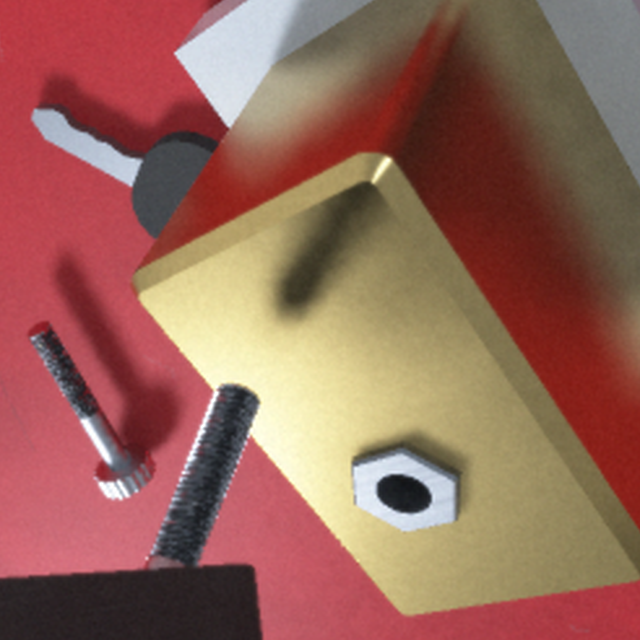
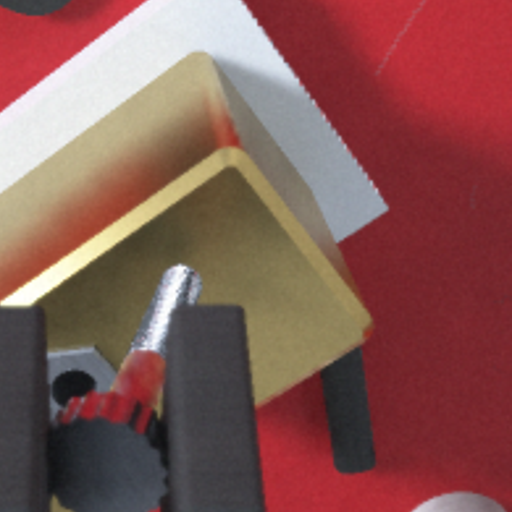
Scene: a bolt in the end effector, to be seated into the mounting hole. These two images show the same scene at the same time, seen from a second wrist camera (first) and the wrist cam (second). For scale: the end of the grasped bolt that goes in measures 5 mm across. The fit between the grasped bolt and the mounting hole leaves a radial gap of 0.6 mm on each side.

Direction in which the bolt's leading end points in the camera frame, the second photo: [0.25, -0.44, 0.86]
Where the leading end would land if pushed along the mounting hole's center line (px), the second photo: [180, 269]
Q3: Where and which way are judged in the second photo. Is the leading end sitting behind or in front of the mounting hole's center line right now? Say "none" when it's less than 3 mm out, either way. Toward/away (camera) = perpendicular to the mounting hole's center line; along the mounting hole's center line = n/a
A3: In front
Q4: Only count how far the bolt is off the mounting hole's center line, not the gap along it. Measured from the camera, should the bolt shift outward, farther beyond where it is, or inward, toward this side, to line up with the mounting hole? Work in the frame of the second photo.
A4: Outward
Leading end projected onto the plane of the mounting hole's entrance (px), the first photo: [251, 371]
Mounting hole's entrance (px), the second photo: [74, 390]
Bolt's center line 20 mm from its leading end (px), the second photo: [146, 367]
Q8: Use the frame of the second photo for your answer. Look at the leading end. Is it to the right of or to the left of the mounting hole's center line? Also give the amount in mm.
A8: Right, 14 mm
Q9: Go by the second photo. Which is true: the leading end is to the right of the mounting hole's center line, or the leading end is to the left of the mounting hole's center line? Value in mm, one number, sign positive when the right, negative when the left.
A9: 14
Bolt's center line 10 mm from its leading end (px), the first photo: [206, 477]
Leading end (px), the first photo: [239, 395]
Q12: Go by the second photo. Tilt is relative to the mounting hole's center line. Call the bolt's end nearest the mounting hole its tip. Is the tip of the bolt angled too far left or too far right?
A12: Too far right
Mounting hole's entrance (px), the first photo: [403, 494]
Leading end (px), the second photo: [182, 283]
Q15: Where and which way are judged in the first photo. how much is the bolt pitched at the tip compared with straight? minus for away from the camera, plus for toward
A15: +14°
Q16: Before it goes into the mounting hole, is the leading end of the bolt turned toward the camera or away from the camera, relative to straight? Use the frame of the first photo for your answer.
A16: toward
